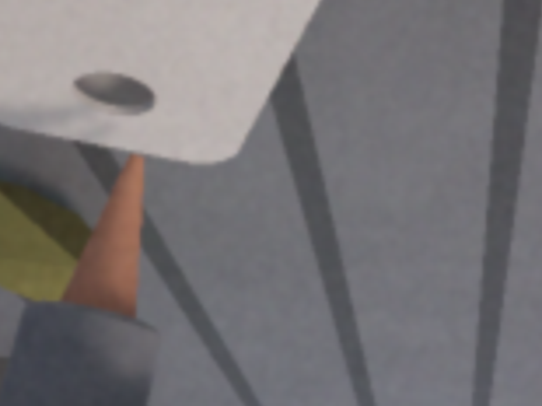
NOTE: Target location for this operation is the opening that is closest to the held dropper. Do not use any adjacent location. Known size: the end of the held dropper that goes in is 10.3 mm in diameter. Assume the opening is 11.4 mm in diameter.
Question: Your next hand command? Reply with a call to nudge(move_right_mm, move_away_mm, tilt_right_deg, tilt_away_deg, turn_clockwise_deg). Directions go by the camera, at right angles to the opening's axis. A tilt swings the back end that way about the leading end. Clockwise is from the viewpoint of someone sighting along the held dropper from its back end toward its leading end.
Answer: nudge(-4.0, -1.6, 7, -11, 0)
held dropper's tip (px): [136, 157]
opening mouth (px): [114, 94]
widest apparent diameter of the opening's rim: 86 px
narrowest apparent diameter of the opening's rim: 42 px
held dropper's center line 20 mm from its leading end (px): [101, 295]
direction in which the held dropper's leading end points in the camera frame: [0.17, -0.96, 0.23]
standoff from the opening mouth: 8.3 mm
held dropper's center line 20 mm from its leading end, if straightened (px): [121, 291]
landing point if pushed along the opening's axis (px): [142, 105]
